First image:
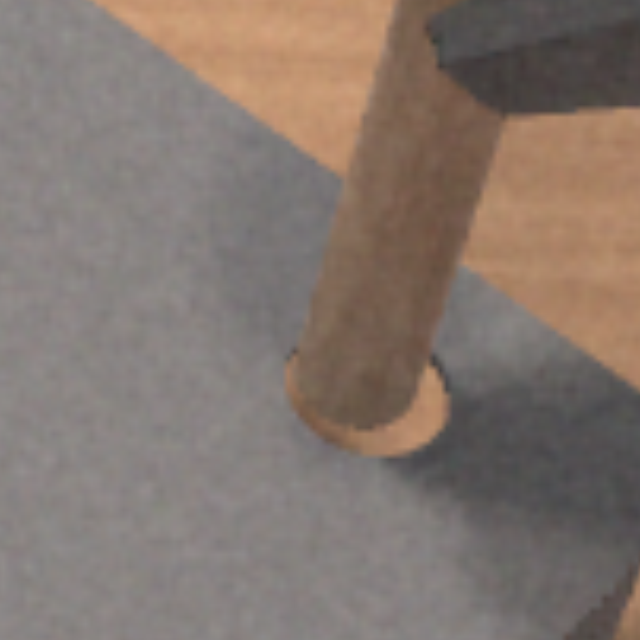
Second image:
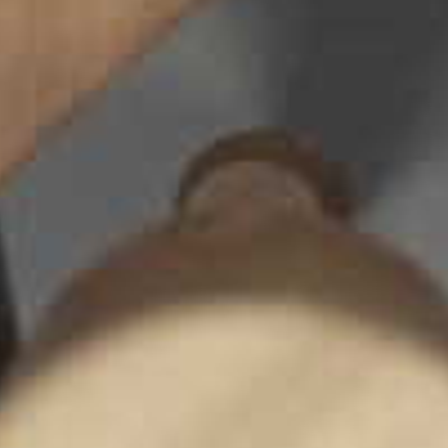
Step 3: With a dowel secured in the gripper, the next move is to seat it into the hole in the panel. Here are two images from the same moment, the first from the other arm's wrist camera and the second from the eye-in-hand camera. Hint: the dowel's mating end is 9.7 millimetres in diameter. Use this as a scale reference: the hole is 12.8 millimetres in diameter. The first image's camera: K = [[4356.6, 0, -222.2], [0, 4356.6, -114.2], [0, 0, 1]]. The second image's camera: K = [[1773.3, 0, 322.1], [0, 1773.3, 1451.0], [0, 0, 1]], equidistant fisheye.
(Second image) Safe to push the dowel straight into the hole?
Yes. It's lined up and straight, so push it straight in.
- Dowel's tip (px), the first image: [355, 376]
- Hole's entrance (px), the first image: [367, 385]
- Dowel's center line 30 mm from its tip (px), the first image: [426, 140]
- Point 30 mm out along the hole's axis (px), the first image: [439, 149]
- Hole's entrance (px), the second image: [264, 211]
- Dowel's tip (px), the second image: [253, 222]
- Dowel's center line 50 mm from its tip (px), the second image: [251, 379]
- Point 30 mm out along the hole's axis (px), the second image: [265, 284]
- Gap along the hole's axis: 0.2 mm
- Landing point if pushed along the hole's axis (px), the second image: [253, 222]
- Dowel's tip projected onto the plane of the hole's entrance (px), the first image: [355, 377]
